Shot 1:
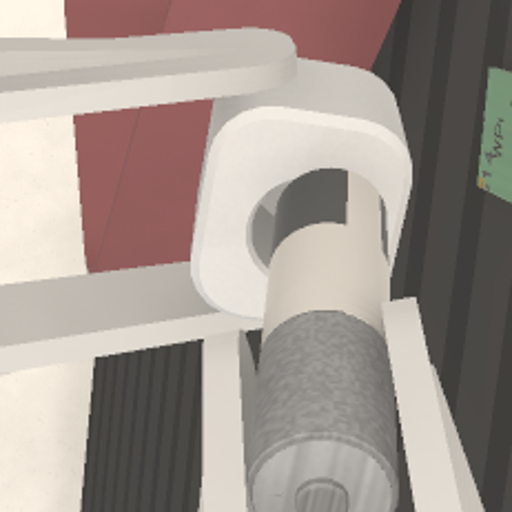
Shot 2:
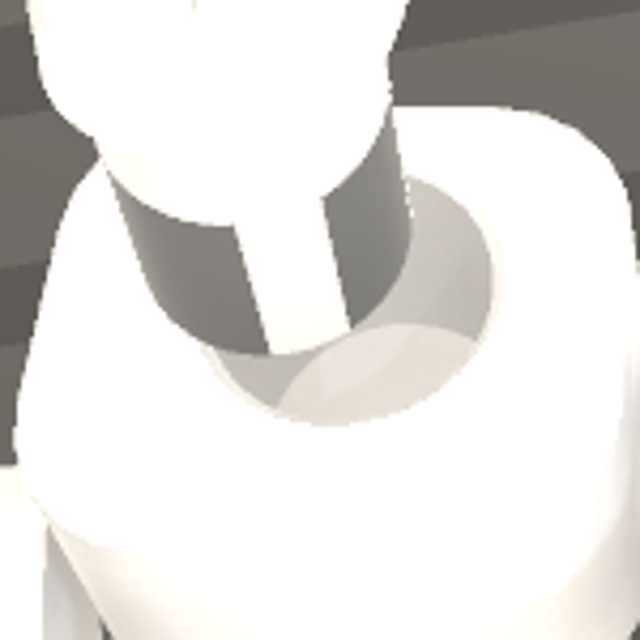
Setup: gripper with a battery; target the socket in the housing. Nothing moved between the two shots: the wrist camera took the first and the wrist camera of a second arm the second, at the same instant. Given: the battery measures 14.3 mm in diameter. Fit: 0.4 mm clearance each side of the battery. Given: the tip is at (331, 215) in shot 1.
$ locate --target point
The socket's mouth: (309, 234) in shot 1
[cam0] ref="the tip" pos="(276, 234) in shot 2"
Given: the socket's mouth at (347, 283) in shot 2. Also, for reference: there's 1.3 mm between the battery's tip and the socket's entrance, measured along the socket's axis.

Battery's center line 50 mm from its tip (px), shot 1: (321, 496)
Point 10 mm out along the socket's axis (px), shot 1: (311, 273)
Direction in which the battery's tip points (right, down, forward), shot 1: [0.00, -0.39, 0.92]
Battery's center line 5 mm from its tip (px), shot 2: (263, 185)
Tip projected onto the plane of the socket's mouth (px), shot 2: (280, 247)
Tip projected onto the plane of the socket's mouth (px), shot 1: (330, 210)
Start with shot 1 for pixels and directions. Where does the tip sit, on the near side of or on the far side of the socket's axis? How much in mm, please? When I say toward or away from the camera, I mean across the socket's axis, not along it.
Near side, 3.2 mm
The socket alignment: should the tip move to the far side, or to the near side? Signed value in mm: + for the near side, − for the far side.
-3.2
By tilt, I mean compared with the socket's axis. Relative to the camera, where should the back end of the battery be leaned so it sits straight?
Toward the camera
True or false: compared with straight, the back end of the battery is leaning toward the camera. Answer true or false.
false
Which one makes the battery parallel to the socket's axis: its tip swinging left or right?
Left
